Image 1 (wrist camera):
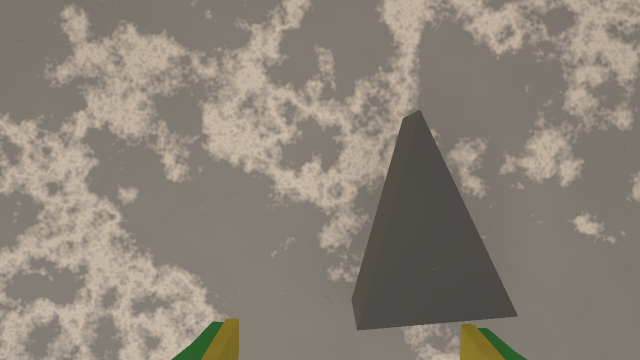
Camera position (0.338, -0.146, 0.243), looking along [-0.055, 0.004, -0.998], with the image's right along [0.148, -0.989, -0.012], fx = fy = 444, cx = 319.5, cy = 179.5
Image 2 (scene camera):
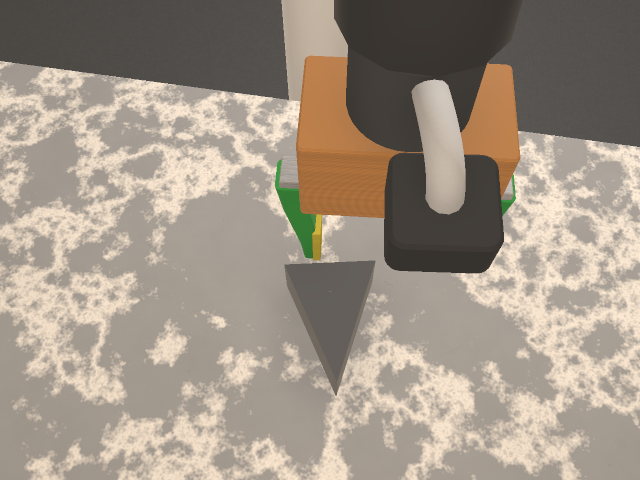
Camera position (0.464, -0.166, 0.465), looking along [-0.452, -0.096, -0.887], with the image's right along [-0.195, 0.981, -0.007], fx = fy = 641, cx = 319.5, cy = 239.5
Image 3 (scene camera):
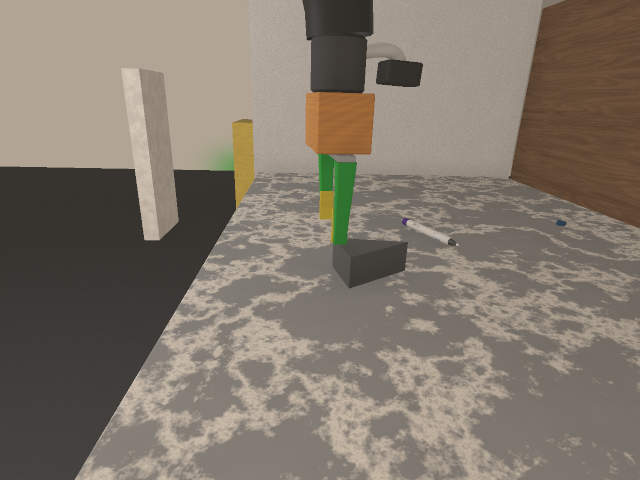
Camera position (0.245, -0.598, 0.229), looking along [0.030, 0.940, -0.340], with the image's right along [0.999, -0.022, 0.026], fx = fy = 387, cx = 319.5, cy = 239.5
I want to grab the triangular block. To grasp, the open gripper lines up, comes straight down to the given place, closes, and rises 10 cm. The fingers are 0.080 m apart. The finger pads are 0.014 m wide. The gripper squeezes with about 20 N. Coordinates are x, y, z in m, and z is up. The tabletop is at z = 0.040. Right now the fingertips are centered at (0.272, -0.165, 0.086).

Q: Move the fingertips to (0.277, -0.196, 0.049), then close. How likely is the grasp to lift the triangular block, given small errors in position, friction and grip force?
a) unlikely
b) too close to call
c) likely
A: b

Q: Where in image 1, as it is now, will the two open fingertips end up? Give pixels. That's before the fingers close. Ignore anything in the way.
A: (326, 307) and (506, 312)

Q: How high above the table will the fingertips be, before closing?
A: 0.009 m

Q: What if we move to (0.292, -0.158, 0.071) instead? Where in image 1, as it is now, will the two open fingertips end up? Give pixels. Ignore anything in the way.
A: (235, 275) and (439, 280)

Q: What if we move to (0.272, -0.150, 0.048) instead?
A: (222, 301) and (401, 305)

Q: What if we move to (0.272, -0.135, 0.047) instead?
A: (189, 296) and (367, 300)

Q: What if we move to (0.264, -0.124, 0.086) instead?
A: (125, 347) and (345, 353)
